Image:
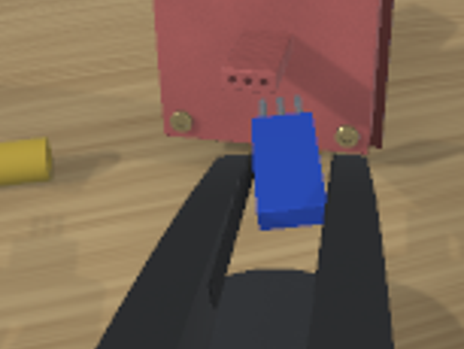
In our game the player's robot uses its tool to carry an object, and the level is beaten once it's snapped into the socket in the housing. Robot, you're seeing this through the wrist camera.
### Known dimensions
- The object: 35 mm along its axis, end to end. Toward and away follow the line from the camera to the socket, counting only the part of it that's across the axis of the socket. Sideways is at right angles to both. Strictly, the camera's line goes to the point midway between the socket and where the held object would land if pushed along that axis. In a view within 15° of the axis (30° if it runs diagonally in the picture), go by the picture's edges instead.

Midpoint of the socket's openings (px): (248, 81)
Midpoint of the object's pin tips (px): (279, 99)
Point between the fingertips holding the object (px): (293, 163)
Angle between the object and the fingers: 13 deg
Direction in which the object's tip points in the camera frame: [-0.18, -0.60, 0.77]
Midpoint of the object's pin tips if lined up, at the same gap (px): (236, 106)
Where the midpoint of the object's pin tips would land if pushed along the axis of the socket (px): (289, 74)
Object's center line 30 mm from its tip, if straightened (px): (247, 187)
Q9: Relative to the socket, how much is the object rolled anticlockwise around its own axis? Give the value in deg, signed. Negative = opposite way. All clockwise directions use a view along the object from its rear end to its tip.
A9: 4
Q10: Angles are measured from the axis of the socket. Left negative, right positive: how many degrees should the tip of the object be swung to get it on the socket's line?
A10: 14°
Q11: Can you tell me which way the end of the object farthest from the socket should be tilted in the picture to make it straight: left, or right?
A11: Left
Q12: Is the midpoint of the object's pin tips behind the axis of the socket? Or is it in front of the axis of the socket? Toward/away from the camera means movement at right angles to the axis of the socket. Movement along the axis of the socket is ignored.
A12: In front
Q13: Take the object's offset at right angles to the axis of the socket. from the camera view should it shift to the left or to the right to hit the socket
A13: to the left
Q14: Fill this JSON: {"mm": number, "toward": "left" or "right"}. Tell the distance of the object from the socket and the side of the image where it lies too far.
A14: {"mm": 7.5, "toward": "right"}
